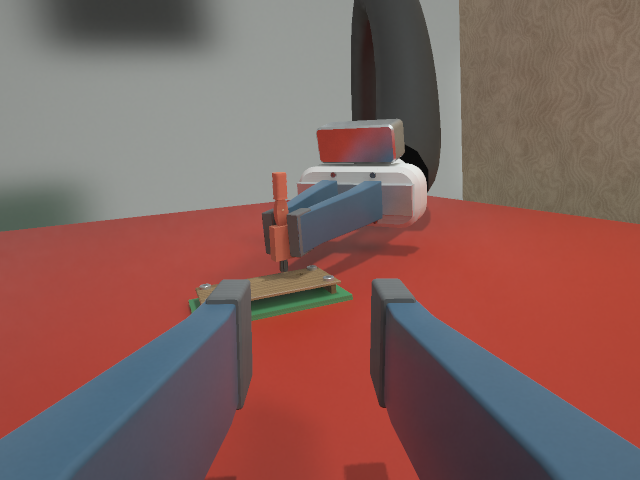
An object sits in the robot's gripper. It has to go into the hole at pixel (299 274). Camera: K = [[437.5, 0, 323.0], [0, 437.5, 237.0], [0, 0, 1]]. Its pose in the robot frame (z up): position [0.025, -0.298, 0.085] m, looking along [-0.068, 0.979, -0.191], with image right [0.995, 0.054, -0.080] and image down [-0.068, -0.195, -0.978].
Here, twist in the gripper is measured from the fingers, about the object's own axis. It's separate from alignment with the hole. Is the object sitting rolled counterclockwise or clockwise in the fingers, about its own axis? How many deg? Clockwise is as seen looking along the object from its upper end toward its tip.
Can't tell exactly from this view: probably between 81° clockwise and 20° clockwise. I'd look again from closer, or from another side.

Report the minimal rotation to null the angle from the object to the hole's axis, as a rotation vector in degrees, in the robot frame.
[-5, -4, 0]

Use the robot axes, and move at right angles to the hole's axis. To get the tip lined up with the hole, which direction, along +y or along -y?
+y

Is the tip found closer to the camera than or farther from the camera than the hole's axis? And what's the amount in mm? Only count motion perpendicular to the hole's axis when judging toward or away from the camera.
Unclear from this view: somewhere between 11.0 mm closer and 1.0 mm closer. A closer look or another angle would help.

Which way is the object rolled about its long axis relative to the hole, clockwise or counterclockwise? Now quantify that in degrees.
Hard to tell from this view: somewhere between 5° clockwise and 56° counterclockwise. I'd look again from closer, or from another side.

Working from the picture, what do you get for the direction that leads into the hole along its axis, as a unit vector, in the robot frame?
[0.00, 0.00, -1.00]

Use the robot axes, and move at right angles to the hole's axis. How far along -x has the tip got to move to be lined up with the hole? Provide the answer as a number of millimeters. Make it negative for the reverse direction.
-9.0

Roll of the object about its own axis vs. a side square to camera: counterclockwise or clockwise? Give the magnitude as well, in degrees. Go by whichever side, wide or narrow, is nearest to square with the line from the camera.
Can't tell exactly from this view: probably between 21° clockwise and 40° counterclockwise. A closer look or another angle would help.

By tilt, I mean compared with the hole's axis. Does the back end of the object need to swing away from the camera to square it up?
Yes

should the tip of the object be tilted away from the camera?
no

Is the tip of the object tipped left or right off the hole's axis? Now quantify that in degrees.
left, 3°
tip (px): (284, 270)
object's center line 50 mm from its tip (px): (279, 190)
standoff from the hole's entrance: 4.0 mm
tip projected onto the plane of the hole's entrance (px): (284, 277)
